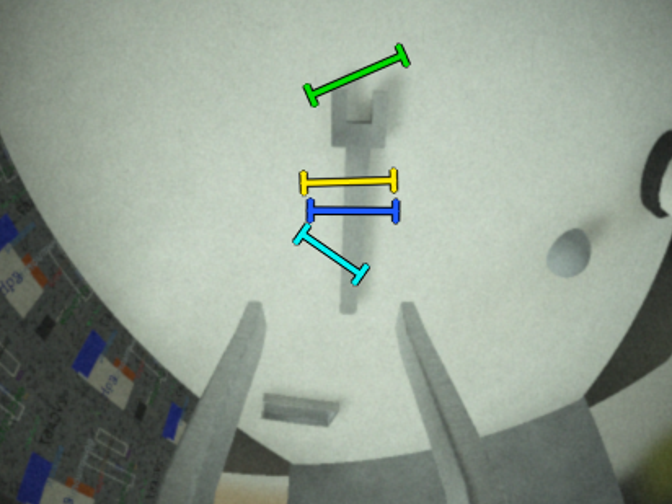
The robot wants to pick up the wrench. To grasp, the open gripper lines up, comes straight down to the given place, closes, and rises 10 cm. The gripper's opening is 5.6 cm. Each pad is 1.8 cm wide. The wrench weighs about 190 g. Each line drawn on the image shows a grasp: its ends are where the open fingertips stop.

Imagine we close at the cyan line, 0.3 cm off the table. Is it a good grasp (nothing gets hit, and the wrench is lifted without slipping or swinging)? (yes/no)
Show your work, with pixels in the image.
Open fingertips: (301, 233) and (360, 274)
Way in: a finger hits the wrench at (359, 279).
Answer: no
